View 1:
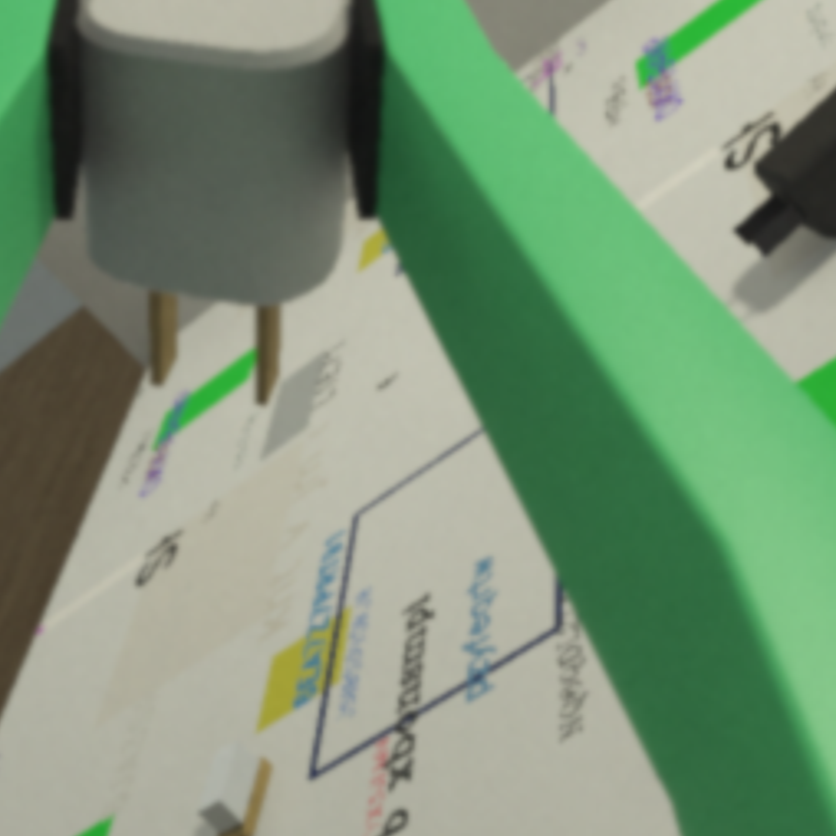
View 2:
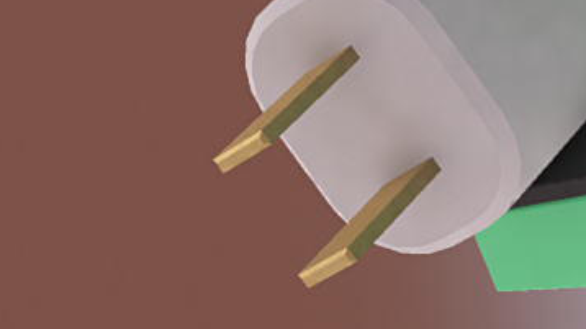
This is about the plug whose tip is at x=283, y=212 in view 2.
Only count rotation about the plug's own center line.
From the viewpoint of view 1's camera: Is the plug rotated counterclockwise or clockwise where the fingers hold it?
clockwise
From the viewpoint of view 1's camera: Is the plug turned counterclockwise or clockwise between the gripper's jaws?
clockwise
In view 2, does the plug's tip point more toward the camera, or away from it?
toward
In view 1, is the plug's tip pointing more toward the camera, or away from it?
away
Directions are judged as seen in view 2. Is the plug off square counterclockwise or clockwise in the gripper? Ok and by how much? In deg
counterclockwise, 16°
